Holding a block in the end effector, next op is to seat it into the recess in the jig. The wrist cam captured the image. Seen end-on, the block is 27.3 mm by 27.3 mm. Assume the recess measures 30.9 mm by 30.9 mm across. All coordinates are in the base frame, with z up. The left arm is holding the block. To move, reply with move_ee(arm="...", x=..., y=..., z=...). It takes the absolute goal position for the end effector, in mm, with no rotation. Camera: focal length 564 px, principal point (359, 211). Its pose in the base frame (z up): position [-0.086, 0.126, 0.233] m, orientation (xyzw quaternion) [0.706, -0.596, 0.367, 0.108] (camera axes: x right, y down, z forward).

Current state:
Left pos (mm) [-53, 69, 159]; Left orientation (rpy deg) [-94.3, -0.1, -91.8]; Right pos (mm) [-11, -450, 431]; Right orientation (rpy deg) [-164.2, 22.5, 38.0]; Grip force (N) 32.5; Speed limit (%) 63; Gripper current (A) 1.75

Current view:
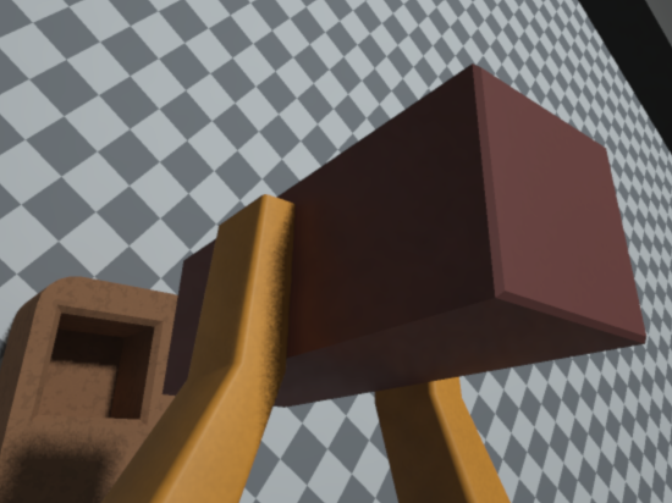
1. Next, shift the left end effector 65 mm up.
move_ee(arm="left", x=-53, y=69, z=224)
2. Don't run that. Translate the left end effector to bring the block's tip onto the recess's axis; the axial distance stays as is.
move_ee(arm="left", x=-52, y=69, z=159)
